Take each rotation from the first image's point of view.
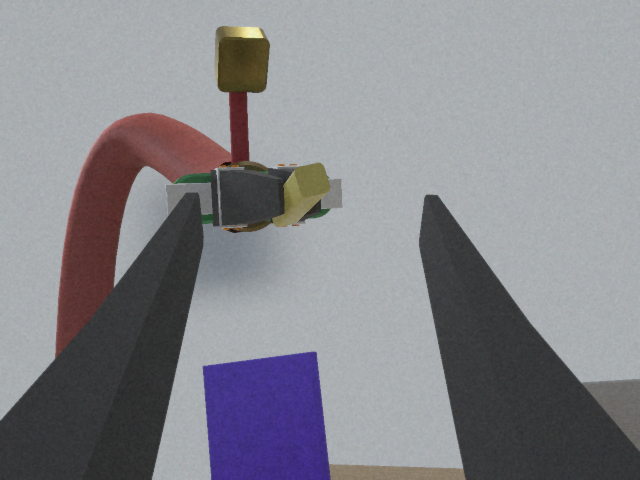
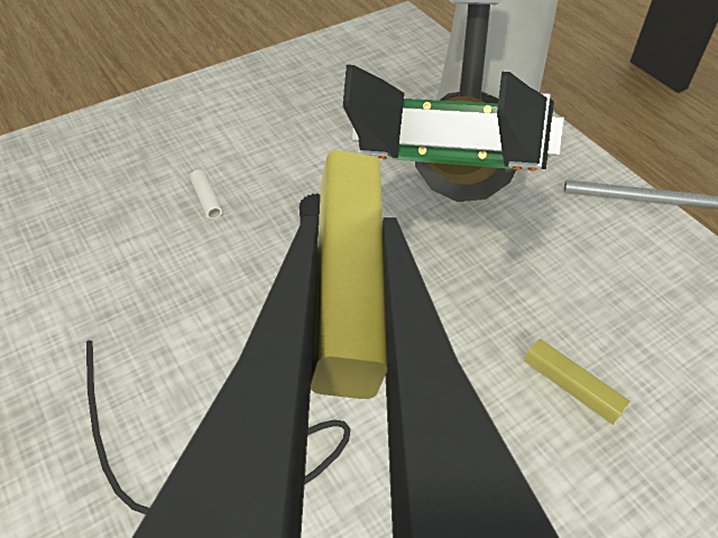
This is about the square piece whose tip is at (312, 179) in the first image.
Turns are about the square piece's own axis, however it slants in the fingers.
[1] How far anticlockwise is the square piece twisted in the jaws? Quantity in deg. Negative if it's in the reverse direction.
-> +11

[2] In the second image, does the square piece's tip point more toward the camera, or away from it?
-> Away
